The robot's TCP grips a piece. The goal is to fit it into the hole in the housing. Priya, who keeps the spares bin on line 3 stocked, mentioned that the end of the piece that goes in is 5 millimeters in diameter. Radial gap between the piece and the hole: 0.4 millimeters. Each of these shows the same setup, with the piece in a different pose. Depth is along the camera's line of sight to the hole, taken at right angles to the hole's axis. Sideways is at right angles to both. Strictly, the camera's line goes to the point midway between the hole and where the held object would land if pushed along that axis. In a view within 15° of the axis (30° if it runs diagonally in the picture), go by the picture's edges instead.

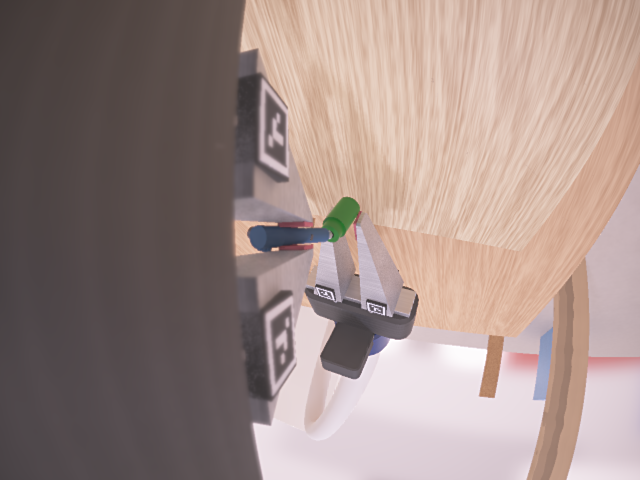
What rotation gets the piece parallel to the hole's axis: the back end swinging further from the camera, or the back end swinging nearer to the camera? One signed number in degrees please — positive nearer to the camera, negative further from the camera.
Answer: -26
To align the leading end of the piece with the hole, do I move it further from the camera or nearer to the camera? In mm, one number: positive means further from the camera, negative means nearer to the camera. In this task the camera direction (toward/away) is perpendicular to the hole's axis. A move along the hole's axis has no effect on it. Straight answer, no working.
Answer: 1.9
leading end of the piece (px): (328, 234)
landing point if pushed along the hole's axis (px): (330, 232)

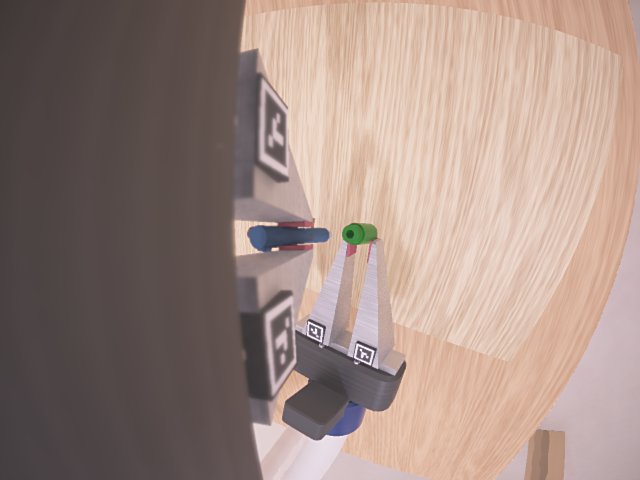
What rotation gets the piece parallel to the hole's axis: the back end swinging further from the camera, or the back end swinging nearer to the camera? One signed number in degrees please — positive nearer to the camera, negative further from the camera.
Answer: 0
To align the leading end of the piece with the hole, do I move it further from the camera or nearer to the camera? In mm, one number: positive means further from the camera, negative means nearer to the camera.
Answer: 0.0
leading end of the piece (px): (328, 234)
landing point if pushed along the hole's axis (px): (350, 234)

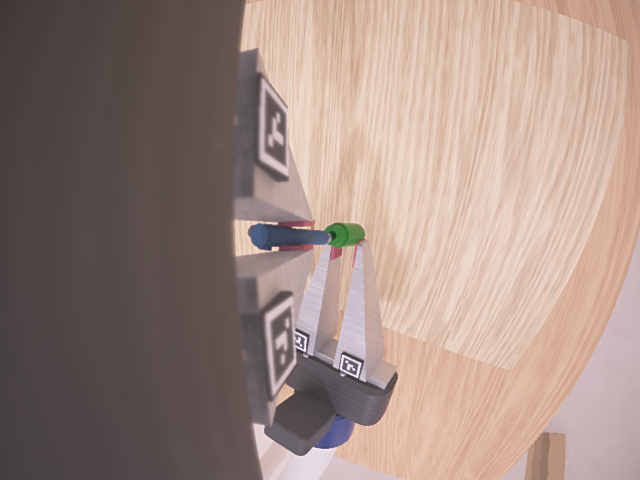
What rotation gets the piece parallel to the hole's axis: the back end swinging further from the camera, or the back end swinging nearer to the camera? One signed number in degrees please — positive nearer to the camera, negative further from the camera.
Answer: -1
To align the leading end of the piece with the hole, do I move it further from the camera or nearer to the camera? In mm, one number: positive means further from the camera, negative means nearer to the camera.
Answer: -0.2
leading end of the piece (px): (327, 237)
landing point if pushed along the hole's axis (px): (331, 237)

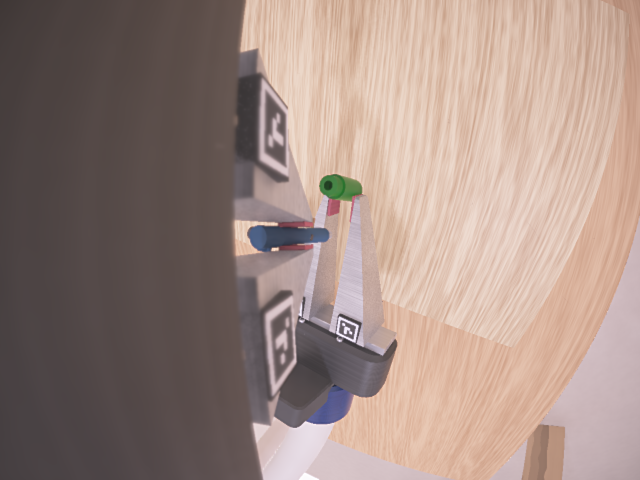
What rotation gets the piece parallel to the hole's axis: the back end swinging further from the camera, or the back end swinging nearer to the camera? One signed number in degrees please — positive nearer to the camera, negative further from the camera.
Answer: 0
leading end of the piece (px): (328, 234)
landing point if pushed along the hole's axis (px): (328, 234)
